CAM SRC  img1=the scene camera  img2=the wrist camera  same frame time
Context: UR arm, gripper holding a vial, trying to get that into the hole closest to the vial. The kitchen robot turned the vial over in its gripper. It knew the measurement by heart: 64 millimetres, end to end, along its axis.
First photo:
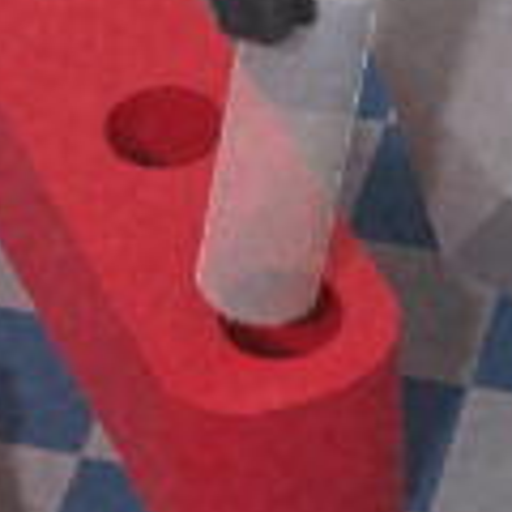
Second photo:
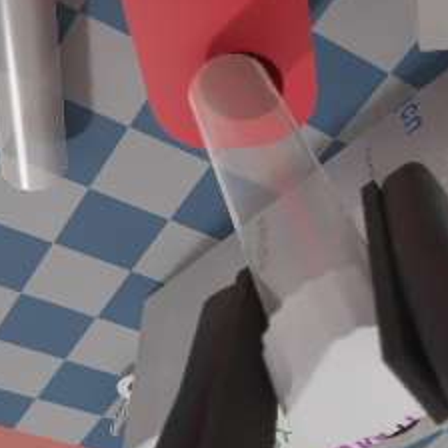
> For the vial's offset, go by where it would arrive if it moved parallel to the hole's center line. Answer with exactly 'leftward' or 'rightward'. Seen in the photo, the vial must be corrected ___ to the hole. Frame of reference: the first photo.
rightward
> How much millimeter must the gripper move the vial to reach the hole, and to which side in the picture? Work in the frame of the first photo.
2.8 mm to the right
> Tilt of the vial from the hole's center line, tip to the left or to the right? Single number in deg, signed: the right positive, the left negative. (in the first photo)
-12.7
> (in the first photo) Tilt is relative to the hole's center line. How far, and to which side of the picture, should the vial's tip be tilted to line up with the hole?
12.7° to the right
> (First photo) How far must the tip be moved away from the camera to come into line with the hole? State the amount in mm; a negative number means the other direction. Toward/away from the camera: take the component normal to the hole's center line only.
-1.1
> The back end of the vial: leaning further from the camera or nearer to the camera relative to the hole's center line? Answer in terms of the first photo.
further
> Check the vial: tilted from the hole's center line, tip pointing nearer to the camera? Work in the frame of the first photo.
yes
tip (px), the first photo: (255, 292)
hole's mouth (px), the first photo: (280, 313)
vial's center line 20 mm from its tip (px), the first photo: (282, 153)
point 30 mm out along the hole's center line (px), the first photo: (266, 124)
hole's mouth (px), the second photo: (242, 86)
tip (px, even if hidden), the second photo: (228, 87)
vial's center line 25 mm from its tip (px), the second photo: (266, 168)
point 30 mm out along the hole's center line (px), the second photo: (241, 201)
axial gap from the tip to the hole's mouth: 2.7 mm
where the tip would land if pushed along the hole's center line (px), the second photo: (228, 79)
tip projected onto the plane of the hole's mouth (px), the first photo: (256, 308)
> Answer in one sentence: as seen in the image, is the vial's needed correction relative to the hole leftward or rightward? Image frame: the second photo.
Its needed correction is rightward.
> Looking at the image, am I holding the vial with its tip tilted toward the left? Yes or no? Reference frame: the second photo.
Yes
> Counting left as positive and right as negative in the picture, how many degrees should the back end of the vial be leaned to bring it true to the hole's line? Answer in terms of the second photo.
13.8°
